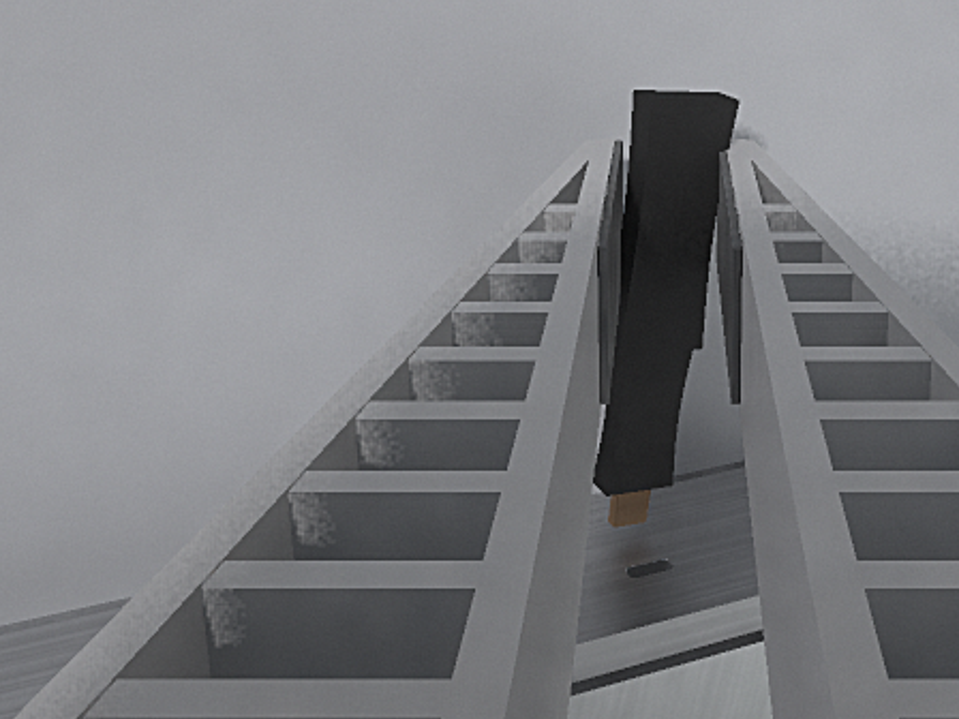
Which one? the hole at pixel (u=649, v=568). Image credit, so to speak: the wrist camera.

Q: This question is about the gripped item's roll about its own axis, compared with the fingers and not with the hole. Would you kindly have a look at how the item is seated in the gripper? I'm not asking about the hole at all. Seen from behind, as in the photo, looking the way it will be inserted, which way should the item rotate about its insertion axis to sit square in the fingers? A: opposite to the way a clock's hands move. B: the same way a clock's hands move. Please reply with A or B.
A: B
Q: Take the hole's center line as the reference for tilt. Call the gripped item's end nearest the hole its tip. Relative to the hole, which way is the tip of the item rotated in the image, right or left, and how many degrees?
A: Left, 8 degrees
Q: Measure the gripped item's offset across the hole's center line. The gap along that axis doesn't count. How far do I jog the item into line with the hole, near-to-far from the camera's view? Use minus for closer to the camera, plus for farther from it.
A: -7.3 mm
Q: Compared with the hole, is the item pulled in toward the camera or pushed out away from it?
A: Pushed out
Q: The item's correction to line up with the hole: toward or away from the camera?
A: Toward
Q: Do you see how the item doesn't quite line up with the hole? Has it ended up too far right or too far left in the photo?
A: It's ended up too far left.
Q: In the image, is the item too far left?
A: Yes
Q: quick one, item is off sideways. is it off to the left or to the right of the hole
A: to the left
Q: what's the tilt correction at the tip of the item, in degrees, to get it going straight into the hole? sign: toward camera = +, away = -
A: -2°
